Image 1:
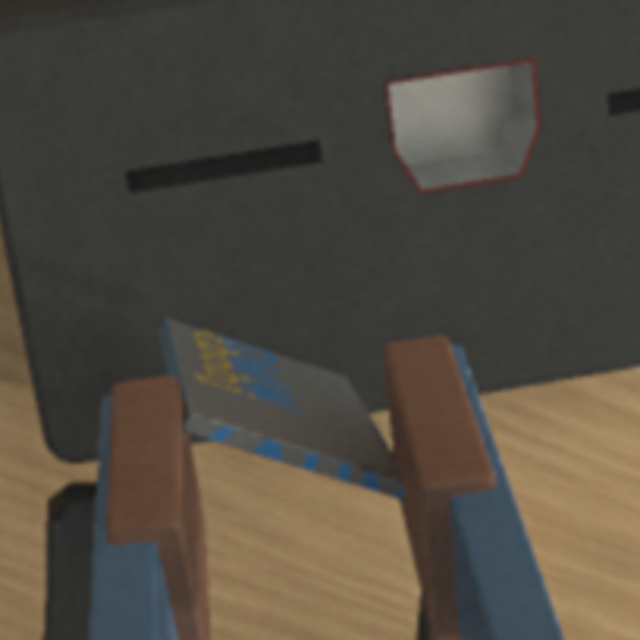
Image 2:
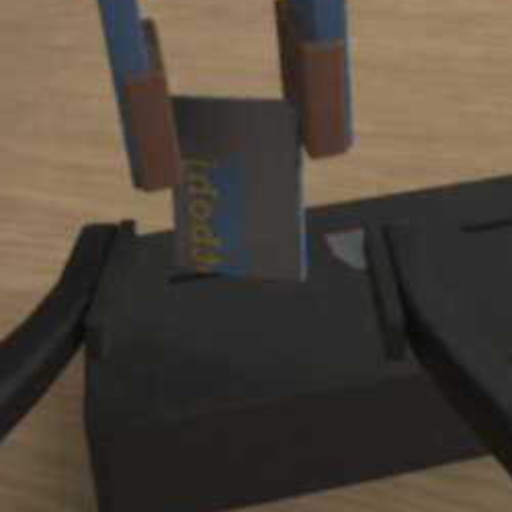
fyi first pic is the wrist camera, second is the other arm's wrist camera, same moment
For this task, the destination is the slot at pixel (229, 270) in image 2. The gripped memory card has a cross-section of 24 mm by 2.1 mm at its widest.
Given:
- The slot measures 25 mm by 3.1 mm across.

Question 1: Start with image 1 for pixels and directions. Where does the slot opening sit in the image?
[224, 166]
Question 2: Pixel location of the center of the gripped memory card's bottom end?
[253, 355]
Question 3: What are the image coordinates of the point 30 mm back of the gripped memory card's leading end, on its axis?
[295, 450]
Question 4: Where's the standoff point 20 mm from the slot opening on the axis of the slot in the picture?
[236, 219]
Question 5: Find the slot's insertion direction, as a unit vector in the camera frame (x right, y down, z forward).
[-0.10, -0.25, 0.96]
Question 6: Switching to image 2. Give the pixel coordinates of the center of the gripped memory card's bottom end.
[239, 273]
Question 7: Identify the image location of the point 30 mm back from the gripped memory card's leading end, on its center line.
[232, 109]
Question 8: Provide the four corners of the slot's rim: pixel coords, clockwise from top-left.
[168, 276], [287, 256], [290, 264], [169, 284]
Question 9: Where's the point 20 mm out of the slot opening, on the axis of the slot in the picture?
[220, 181]
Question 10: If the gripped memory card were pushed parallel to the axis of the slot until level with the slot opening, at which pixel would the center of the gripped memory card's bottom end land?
[245, 330]
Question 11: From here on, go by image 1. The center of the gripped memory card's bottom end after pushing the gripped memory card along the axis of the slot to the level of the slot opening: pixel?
[245, 316]
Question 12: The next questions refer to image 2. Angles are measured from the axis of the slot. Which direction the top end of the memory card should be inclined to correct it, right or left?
It should be inclined to the left.
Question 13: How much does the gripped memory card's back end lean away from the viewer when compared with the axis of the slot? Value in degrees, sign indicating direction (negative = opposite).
6.8
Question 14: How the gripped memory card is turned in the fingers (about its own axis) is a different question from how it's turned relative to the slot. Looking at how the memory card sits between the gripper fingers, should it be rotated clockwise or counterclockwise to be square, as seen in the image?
Counterclockwise
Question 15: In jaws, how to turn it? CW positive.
-29.1°
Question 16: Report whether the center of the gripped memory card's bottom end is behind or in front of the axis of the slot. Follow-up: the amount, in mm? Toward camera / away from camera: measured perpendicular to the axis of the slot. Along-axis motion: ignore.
in front, 20.8 mm
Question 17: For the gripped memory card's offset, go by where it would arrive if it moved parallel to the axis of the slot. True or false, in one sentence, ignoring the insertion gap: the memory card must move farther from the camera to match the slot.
True, it must move farther from the camera.
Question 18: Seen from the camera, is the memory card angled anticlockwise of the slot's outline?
No
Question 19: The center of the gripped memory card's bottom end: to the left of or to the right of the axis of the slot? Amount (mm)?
right, 1.9 mm
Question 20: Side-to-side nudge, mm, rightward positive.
-1.9 mm
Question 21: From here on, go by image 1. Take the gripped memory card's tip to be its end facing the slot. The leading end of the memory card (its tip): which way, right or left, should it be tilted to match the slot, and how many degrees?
Right, 4.2°
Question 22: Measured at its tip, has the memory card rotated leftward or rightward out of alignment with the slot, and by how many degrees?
Leftward, 4.2°
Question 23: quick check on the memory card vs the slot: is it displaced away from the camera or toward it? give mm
away from the camera, 20.8 mm
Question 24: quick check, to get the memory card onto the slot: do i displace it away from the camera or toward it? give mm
toward the camera, 20.8 mm
